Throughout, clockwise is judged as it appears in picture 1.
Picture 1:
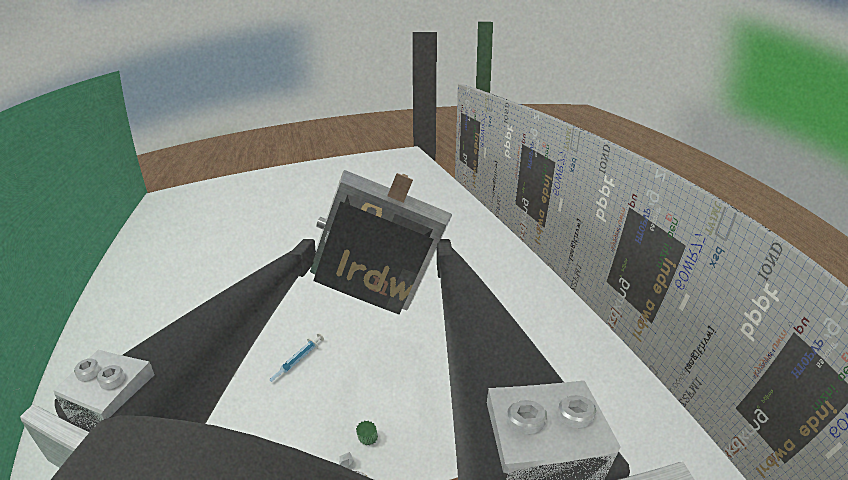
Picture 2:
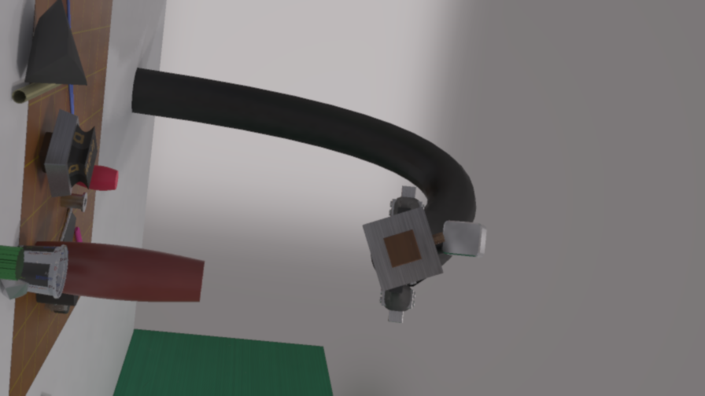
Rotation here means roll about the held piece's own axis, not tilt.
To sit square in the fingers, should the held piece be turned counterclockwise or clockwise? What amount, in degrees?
23.0° counterclockwise
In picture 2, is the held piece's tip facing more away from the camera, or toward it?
toward
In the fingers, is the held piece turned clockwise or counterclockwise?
clockwise
